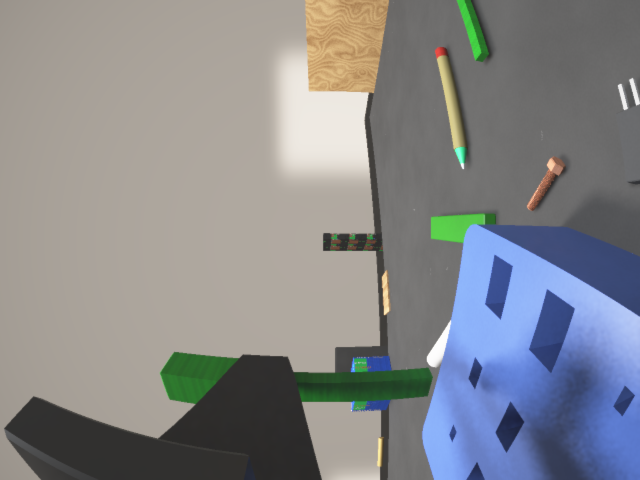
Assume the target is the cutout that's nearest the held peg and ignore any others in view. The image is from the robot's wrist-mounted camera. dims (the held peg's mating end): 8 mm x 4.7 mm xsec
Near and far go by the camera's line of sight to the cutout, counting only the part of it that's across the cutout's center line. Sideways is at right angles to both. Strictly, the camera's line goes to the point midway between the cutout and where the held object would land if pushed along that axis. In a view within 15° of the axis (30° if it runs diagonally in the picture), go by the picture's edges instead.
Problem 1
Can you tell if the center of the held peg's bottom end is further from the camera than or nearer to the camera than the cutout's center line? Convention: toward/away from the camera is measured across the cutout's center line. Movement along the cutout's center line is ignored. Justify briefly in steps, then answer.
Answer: Leading end at (428, 382), cutout at (475, 373)
Gap along the axis ≈ 15.9 mm
Pushed straight in, it lands at (473, 376)
Its miss has a component of 1.5 px further from the camera
Scale that way ≈ 1.43 px/mm
Offset = 1.5 / 1.43 = 1.0 mm
Answer: further
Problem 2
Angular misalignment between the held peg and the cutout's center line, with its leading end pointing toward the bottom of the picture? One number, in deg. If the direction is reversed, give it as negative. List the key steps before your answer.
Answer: Leading end at (428, 382)
50 mm back along its center line: (261, 385)
If it were straight, that would be at (261, 385)
The difference has a component of 0.2 px toward the top of the picture
At about 3.26 px/mm, that's 0.2 / 3.26 = 0.1 mm
Its tail end leans asin(0.1 / 50) = 0° that way
Answer: 0
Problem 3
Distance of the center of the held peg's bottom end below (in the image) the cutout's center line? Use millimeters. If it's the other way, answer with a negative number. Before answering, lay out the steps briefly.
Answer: Leading end at (428, 382), cutout at (475, 373)
Gap along the axis ≈ 15.9 mm
Pushed straight in, it lands at (473, 376)
Its miss has a component of 2.5 px toward the bottom of the picture
Scale that way ≈ 3.05 px/mm
Offset = 2.5 / 3.05 = 0.8 mm
Answer: 0.8
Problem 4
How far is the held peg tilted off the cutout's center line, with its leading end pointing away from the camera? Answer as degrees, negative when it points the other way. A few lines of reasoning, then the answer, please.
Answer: Leading end at (428, 382)
50 mm back along its center line: (261, 385)
If it were straight, that would be at (261, 385)
The difference has a component of 0.0 px nearer to the camera
At about 0.62 px/mm, that's 0.0 / 0.62 = 0.0 mm
Its tail end leans asin(0.0 / 50) = 0° that way
Answer: 0
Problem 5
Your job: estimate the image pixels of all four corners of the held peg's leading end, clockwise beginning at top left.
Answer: (428, 367), (433, 377), (427, 396), (423, 386)
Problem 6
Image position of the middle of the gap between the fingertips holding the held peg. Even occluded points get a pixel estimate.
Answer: (268, 377)
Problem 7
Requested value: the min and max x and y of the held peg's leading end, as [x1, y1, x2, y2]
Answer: [423, 367, 433, 396]
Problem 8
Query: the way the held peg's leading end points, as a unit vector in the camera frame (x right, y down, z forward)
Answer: [1.00, 0.00, 0.00]
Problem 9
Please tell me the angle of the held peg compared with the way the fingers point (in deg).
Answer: 90
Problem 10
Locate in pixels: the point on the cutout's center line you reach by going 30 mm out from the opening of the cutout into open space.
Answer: (384, 383)
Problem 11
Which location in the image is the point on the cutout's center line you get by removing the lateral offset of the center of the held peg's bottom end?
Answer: (429, 379)
